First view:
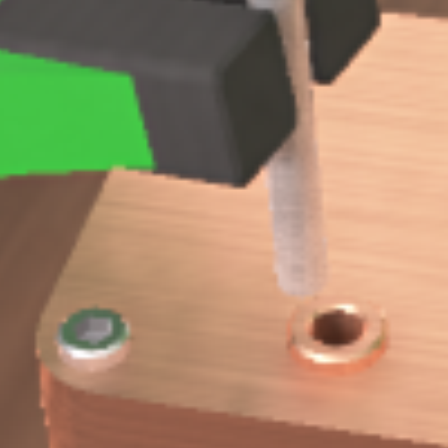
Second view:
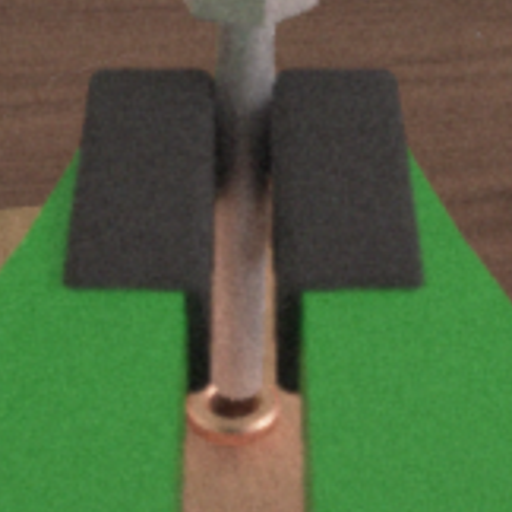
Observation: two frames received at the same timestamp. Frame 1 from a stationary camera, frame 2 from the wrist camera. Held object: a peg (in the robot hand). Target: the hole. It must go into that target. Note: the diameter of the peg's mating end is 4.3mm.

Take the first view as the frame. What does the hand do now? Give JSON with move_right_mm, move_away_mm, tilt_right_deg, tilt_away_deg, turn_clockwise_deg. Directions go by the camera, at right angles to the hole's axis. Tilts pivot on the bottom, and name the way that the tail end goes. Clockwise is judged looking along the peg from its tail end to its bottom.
{"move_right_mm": 2.6, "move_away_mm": -1.0, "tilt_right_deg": 2, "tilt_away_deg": 0, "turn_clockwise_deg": 0}
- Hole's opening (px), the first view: (337, 325)
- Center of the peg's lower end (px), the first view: (303, 281)
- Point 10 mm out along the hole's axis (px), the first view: (333, 234)
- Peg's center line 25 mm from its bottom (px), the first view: (280, 42)
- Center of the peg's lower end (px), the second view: (237, 384)
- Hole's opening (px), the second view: (232, 399)
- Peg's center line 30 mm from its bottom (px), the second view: (244, 80)
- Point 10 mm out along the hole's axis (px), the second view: (232, 311)
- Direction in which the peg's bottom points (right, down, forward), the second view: [-0.02, 0.92, 0.40]
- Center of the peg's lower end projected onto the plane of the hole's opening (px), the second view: (237, 420)
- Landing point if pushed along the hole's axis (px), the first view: (305, 318)

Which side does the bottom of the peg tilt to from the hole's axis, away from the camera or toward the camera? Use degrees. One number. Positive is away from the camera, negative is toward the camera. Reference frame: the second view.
+2
